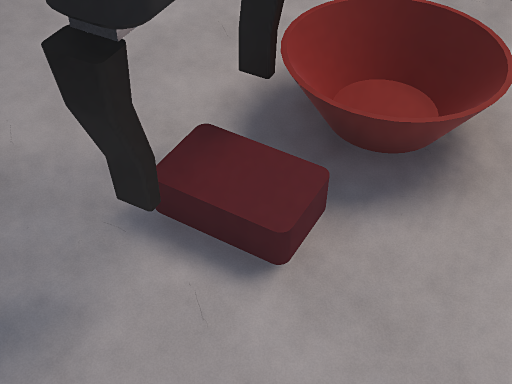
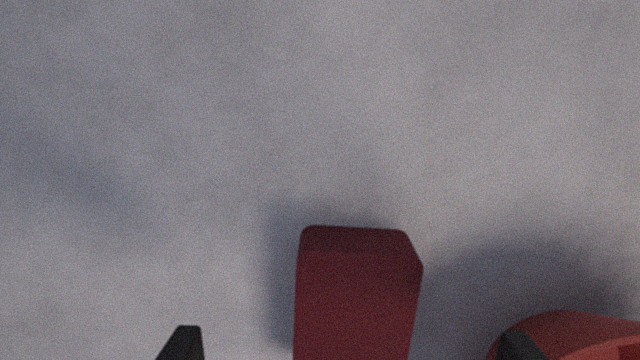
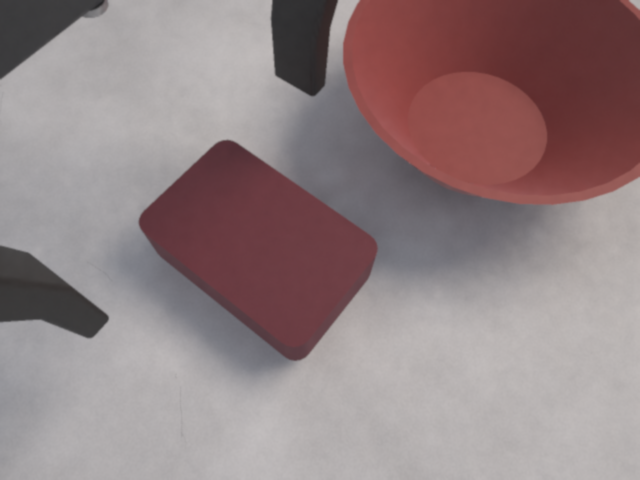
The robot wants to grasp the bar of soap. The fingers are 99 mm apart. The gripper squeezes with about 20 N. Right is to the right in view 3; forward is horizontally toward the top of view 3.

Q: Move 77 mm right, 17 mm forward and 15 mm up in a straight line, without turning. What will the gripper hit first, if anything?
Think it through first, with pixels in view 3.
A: Path of the gripper's tip: (201, 181) to (442, 112)
Height above the table: 48 mm to 63 mm
Nothing is in the way.
Answer: Nothing
